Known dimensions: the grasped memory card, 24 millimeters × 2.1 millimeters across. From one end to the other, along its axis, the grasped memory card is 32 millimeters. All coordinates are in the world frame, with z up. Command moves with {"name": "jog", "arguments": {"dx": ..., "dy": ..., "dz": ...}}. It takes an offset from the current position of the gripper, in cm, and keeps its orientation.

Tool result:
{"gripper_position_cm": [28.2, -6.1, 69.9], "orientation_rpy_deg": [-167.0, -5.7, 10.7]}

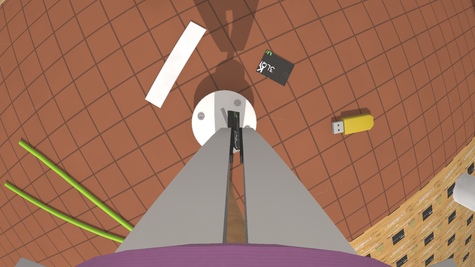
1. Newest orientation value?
[-167.0, -5.7, 10.7]
